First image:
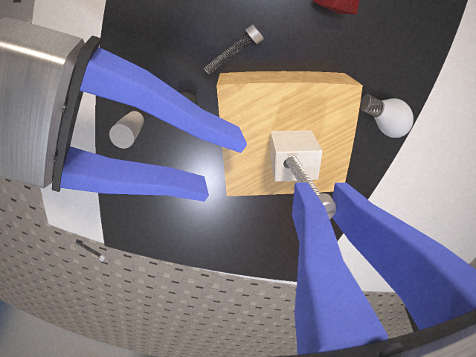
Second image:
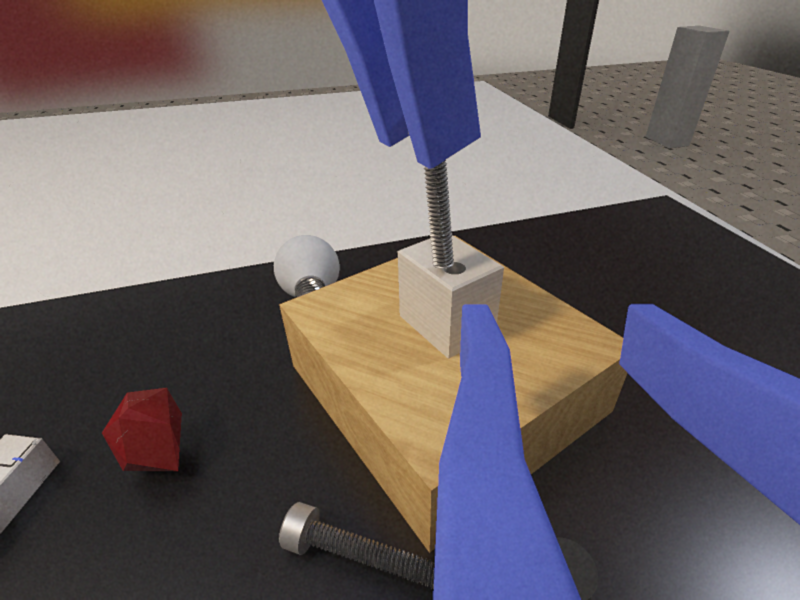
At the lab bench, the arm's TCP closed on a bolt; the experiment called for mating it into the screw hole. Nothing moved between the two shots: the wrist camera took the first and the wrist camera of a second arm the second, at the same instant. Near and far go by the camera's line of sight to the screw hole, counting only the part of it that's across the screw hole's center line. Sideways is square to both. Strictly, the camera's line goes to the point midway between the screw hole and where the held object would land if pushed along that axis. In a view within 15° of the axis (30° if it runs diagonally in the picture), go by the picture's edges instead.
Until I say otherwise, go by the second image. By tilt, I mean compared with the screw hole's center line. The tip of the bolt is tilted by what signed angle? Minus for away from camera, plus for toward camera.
+8°

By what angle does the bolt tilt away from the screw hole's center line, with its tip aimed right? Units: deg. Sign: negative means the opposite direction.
+6

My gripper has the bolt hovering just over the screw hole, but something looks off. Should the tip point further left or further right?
Further left.

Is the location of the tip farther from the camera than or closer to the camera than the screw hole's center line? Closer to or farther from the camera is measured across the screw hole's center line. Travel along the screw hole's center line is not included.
closer

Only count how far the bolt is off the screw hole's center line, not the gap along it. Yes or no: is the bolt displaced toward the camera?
Yes

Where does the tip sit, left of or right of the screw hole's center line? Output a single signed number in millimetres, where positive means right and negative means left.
-4

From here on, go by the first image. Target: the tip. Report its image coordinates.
(291, 159)

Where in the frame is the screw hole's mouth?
(289, 163)

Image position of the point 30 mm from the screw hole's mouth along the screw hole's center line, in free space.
(297, 190)

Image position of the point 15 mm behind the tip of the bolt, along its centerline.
(299, 172)

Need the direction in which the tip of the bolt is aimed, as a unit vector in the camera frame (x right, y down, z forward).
[-0.18, -0.58, 0.80]

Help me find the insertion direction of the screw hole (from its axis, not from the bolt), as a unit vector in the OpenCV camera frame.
[0.00, -0.59, 0.81]

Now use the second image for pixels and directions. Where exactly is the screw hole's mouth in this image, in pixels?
(454, 268)

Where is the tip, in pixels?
(443, 264)

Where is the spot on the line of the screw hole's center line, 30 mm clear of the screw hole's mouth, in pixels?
(458, 192)

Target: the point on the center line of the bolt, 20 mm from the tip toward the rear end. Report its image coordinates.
(439, 211)

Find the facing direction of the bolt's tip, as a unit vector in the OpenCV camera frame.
[0.12, 0.88, 0.47]

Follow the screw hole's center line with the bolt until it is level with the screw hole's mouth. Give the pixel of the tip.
(443, 272)

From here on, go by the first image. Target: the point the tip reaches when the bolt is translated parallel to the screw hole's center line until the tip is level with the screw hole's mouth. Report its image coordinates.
(290, 157)

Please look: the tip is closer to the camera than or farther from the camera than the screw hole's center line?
closer

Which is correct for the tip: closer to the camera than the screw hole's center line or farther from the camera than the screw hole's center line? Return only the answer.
closer
